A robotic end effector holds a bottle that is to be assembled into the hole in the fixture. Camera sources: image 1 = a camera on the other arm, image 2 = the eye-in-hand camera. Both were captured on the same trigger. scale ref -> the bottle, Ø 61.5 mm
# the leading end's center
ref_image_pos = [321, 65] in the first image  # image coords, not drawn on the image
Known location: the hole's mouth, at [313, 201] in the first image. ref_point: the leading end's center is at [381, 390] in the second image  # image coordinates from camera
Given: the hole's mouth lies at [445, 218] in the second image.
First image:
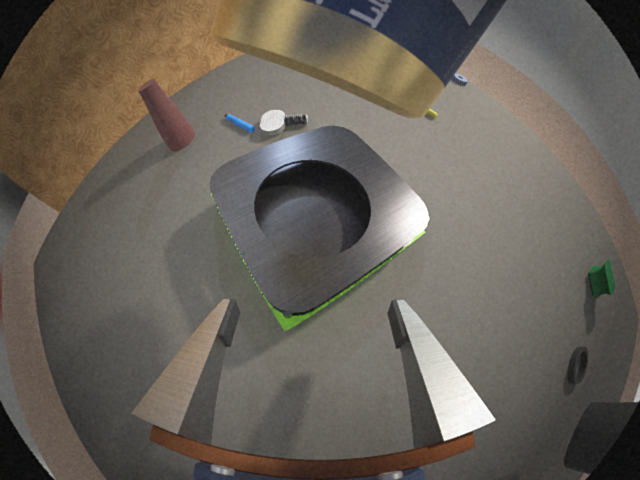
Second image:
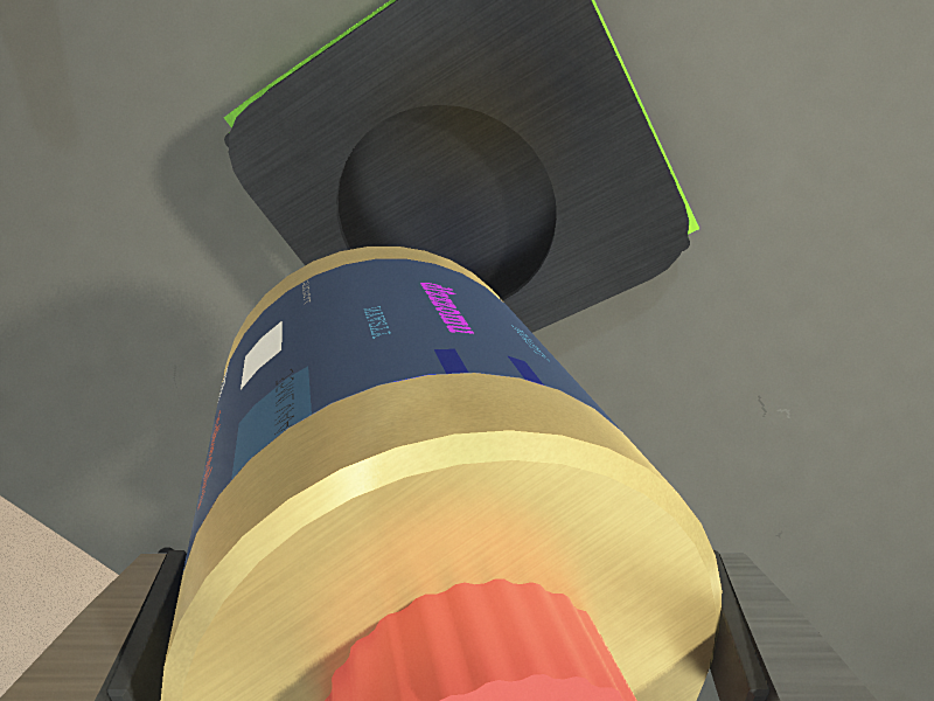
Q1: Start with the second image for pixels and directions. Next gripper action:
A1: Tilt the bottle's back end 14.1° left and 17.3° farther from the camera, pivoting on its leading end. Shift the bottle 2.9 mm right and 6.6 mm closer to the camera. Then guide it straight in.
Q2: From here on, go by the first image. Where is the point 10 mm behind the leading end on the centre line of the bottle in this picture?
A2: [336, 35]
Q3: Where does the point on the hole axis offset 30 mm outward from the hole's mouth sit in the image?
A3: [319, 161]
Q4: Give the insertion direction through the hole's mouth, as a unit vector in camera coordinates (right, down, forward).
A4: [-0.11, 0.43, 0.90]
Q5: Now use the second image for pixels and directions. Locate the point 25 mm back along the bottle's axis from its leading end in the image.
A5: [398, 450]
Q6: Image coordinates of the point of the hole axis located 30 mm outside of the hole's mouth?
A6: [431, 266]
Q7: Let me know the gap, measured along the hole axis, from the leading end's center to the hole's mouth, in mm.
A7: 75.1
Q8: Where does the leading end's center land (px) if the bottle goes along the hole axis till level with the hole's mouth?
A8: [430, 234]
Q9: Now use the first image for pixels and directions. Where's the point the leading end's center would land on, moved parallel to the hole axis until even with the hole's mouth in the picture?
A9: [305, 209]
